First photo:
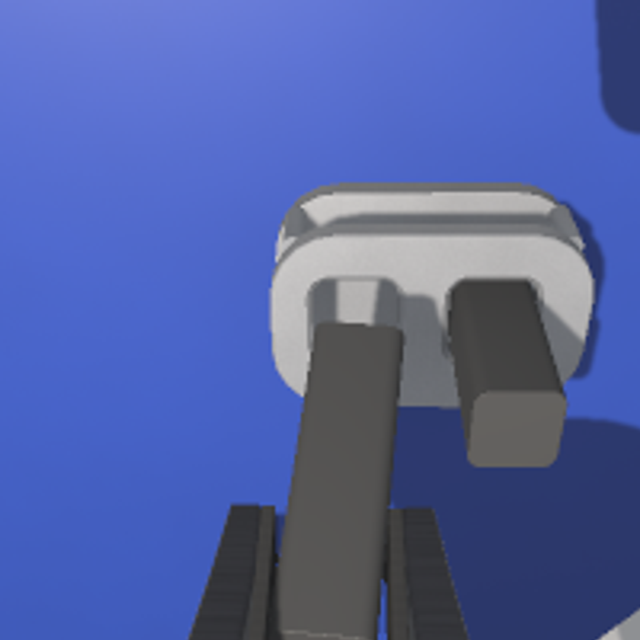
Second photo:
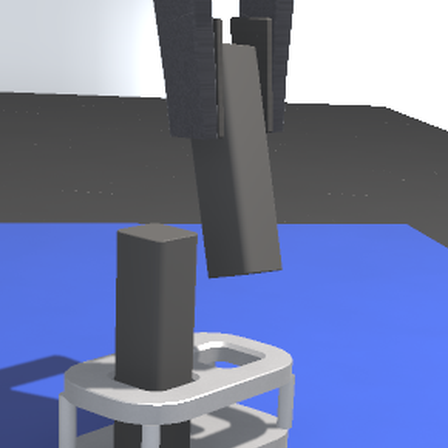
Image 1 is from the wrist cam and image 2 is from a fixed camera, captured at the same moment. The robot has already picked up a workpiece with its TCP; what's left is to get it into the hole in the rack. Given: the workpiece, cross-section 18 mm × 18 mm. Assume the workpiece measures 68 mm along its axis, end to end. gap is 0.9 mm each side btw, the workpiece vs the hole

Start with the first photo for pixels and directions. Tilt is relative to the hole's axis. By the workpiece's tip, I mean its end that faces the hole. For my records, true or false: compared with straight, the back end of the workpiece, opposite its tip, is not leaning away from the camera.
False
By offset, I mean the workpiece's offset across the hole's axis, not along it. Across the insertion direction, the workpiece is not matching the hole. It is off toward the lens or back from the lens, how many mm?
Toward the lens, 7.9 mm.
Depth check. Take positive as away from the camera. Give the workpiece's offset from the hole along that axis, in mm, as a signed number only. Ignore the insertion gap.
-7.9
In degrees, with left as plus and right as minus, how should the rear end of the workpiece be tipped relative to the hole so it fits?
-6°
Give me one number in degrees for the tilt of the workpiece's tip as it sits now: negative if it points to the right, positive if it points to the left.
-6°
